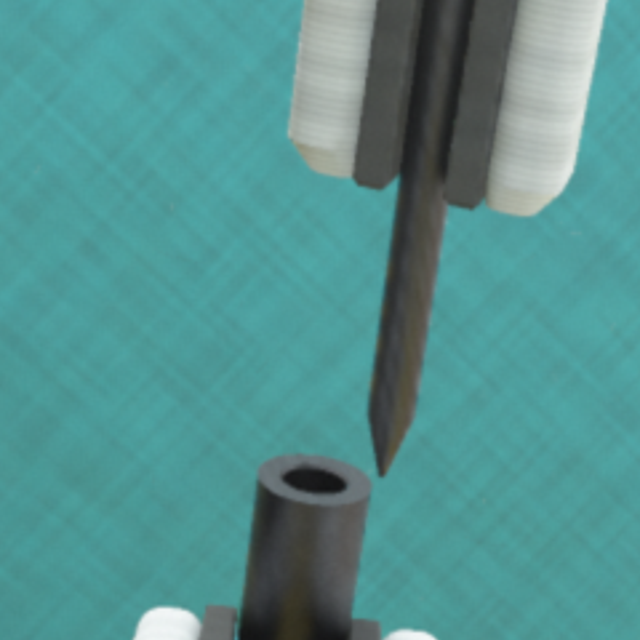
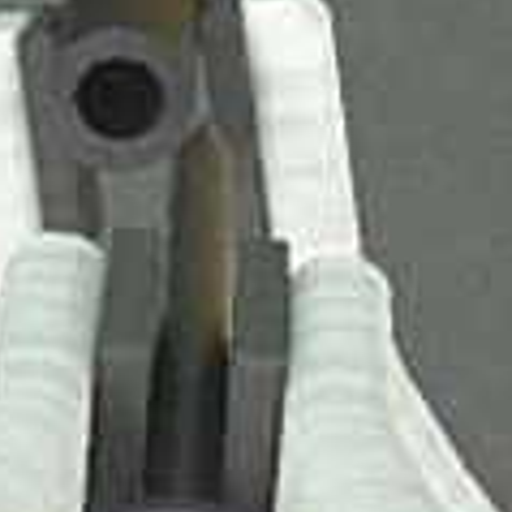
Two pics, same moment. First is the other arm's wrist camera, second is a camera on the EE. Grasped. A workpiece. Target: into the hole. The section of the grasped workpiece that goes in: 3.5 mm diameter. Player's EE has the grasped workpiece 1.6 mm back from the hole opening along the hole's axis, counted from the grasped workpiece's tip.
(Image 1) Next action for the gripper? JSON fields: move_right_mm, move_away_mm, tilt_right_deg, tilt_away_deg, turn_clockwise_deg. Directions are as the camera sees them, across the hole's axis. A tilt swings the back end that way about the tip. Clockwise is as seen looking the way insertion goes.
{"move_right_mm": -4.8, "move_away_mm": 1.2, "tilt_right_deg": 1, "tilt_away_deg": 7, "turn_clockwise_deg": 0}
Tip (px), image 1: (381, 476)
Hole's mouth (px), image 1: (314, 478)
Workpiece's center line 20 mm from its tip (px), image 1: (419, 221)
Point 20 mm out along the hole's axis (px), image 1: (352, 216)
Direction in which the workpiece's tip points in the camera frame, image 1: [-0.14, 0.82, 0.55]
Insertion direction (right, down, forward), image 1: [-0.16, 0.88, 0.45]
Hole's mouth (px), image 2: (118, 101)
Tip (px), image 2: (205, 123)
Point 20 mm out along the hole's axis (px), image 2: (95, 237)
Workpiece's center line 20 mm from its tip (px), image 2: (194, 305)
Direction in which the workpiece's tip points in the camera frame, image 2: [-0.03, -0.45, 0.89]
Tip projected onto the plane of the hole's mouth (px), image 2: (206, 113)
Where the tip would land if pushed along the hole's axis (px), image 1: (378, 495)

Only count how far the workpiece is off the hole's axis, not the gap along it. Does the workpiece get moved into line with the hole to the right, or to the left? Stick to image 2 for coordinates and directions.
left

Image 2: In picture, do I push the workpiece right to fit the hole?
No
